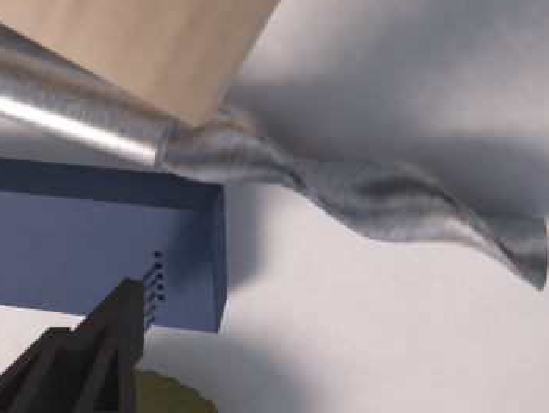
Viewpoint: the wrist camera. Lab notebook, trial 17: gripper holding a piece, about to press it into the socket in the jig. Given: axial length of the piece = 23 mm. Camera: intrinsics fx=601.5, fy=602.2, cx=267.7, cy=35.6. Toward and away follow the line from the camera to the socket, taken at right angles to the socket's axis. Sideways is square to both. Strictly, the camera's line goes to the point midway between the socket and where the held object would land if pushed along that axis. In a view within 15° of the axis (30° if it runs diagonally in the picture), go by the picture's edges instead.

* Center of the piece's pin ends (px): (154,293)
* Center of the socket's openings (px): (159,276)
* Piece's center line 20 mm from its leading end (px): (84,374)
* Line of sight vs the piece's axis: 46°
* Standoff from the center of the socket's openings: 2.3 mm
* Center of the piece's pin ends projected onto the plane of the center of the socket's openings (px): (158,283)

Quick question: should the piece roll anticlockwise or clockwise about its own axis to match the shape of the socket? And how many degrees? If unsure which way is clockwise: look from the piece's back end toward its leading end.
0°

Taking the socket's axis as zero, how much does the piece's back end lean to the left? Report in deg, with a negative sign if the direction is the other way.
+15

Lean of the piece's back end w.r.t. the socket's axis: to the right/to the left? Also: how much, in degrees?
Left, 15°

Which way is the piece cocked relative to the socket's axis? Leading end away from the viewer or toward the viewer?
Away

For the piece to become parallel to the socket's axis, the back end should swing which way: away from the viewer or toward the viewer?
Away

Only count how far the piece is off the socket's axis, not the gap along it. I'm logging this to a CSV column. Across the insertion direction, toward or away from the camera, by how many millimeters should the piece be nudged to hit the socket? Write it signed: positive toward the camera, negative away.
1.7

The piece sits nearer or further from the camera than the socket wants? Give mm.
Further, 1.7 mm.
